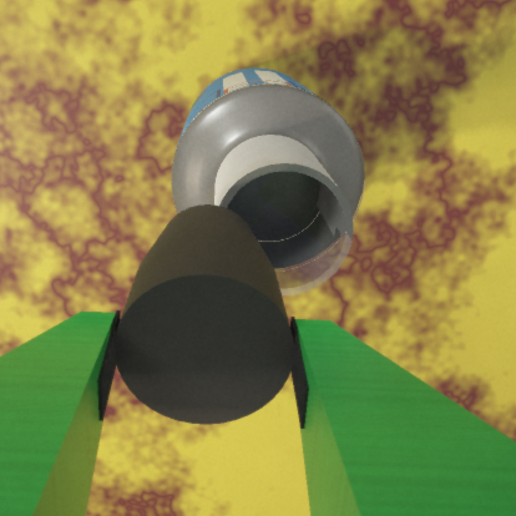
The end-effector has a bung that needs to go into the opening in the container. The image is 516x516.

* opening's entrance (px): (283, 231)
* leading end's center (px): (207, 248)
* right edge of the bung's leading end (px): (254, 242)
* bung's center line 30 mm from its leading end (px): (205, 321)
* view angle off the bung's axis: 27 degrees
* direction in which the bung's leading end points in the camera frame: [0.02, -0.37, 0.93]
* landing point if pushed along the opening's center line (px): (208, 238)
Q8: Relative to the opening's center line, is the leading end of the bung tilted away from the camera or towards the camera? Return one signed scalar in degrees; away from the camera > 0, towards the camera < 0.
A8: -7
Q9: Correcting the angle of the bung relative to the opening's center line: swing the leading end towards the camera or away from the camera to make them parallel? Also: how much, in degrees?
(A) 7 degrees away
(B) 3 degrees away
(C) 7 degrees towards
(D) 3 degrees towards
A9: A
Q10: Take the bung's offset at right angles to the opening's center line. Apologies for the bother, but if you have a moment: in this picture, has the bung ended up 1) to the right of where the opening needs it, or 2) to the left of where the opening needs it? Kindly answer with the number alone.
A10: 2
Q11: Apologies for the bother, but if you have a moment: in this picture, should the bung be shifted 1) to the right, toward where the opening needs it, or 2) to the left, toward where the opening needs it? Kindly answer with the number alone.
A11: 1
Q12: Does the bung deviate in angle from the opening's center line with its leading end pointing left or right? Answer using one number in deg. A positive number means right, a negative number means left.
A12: +1
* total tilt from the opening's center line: 7 degrees
